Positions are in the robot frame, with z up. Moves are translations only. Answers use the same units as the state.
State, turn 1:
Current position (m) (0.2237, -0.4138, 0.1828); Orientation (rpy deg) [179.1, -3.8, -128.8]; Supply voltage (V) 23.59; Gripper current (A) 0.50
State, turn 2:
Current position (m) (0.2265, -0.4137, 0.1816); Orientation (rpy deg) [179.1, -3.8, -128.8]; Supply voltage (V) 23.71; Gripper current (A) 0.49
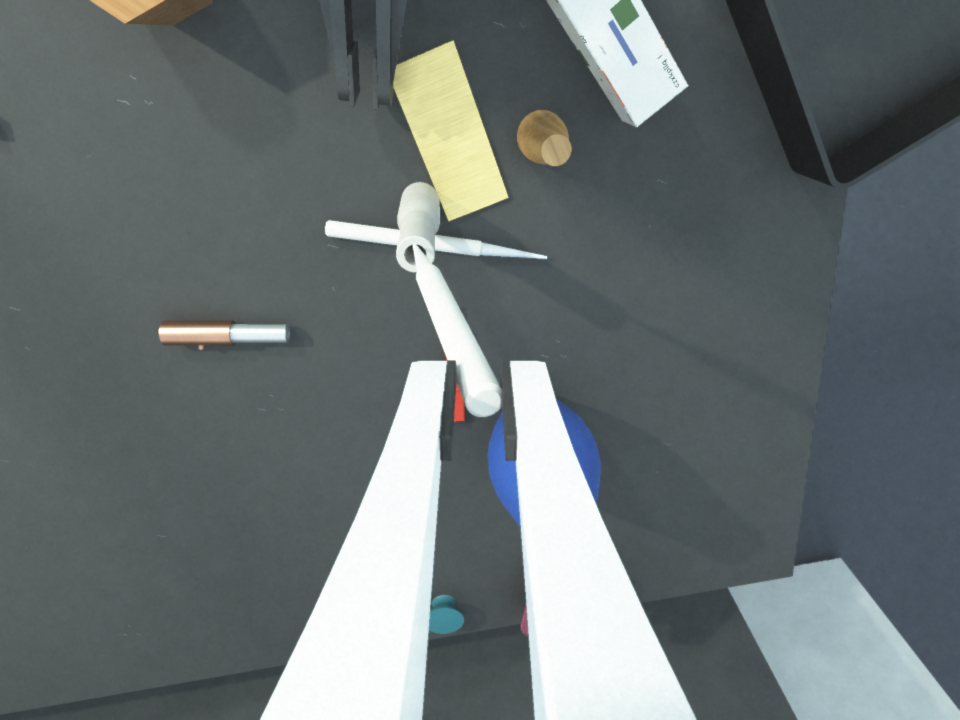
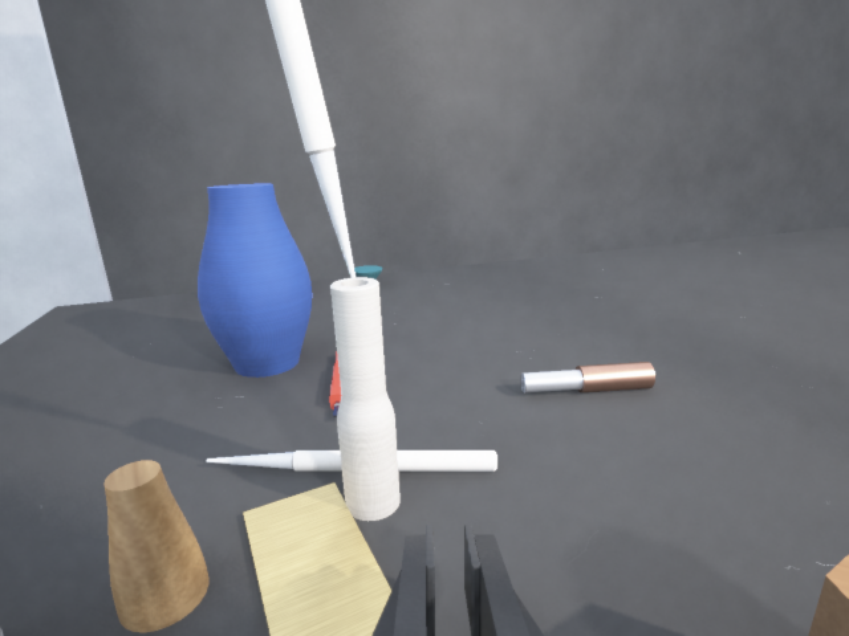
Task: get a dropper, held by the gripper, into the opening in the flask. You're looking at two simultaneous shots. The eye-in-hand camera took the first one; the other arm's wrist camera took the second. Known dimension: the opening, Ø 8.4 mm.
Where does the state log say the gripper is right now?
(0.2265, -0.4137, 0.1816)
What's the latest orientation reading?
[179.1, -3.8, -128.8]
